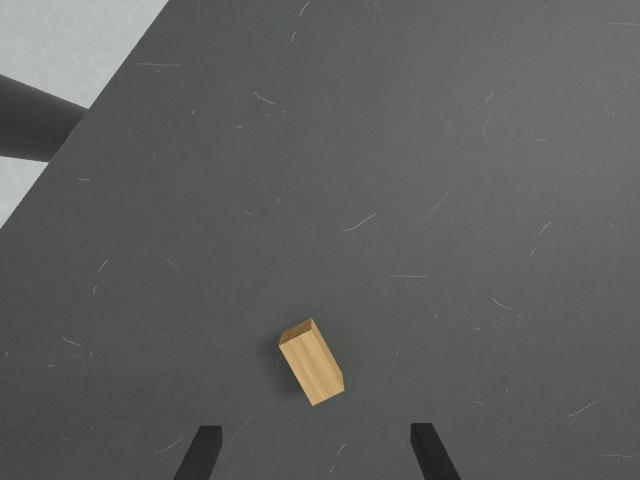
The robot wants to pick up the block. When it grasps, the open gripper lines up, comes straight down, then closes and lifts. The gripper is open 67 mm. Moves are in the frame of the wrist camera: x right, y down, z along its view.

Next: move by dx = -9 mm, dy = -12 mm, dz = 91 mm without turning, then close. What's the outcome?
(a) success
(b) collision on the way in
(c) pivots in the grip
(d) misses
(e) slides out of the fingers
e

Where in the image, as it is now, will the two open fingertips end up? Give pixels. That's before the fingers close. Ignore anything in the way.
(251, 331) and (357, 331)

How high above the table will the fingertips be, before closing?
14 mm

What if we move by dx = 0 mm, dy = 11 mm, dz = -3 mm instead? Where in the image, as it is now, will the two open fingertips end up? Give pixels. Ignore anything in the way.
(219, 473) and (412, 470)

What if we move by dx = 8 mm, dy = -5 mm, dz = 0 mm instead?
(244, 420) and (430, 418)

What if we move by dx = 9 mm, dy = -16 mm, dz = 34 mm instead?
(264, 356) and (410, 355)

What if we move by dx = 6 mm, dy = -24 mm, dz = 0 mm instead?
(239, 368) and (426, 366)

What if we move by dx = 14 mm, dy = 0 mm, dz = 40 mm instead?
(276, 385) and (416, 384)

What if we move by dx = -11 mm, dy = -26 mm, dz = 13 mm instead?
(205, 350) and (374, 348)
